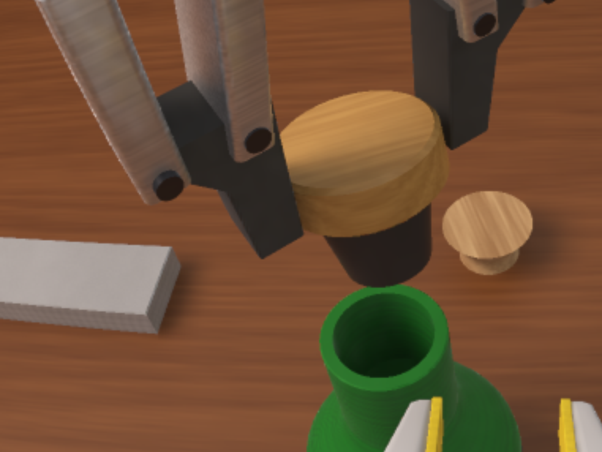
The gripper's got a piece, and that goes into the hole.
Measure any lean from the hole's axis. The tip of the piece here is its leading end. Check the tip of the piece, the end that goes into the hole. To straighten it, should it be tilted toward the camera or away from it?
Away from it
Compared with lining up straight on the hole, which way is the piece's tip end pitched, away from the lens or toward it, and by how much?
Toward the lens, 10°
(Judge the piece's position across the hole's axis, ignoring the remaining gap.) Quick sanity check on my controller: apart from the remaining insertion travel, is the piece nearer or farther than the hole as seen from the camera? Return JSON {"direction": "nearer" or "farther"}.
{"direction": "nearer"}
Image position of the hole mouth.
[383, 334]
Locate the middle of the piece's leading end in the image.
[388, 256]
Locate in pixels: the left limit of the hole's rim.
[333, 345]
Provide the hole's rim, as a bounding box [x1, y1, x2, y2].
[332, 293, 434, 377]
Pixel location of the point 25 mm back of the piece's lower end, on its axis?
[358, 157]
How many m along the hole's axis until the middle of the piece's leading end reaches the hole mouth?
0.0294 m
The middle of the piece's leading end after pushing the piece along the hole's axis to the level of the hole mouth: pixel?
[405, 337]
